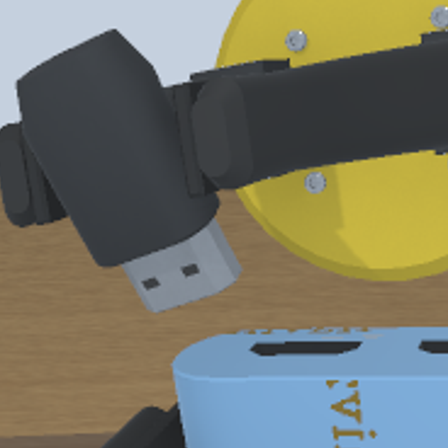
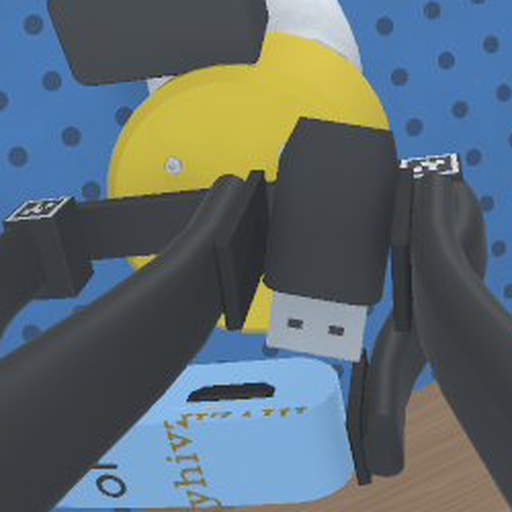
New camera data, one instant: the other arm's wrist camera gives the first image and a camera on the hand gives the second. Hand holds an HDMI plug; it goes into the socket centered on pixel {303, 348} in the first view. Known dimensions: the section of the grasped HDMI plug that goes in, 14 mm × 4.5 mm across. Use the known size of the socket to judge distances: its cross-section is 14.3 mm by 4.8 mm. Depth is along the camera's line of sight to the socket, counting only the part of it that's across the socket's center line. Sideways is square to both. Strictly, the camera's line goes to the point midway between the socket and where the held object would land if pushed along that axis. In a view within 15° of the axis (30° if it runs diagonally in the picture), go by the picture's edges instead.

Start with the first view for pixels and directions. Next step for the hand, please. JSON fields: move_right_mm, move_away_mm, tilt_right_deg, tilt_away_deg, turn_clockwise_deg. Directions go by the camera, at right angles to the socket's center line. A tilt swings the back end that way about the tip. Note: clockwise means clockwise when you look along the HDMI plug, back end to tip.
{"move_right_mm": 13.1, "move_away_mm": -6.8, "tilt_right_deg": 20, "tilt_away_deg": 8, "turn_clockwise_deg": -2}
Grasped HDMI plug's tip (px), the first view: x=192, y=294
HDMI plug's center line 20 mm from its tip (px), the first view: x=118, y=160
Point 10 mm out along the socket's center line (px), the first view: x=294, y=270
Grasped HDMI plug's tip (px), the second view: x=314, y=351
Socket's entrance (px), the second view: x=231, y=392
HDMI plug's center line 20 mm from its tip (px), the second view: x=332, y=220
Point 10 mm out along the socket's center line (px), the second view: x=217, y=337
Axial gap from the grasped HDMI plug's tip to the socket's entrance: 0.69 cm
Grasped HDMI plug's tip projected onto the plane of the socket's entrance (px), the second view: x=322, y=389
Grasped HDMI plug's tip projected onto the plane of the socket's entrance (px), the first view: x=199, y=346

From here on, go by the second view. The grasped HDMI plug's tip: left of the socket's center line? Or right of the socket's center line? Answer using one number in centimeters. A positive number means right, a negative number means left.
1.39

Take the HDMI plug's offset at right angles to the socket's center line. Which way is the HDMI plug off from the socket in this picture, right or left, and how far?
Right, 13.9 mm

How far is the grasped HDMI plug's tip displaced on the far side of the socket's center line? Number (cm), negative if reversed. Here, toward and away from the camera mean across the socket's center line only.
-0.51

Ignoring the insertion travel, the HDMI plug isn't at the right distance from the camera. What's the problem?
It's too close to the camera.
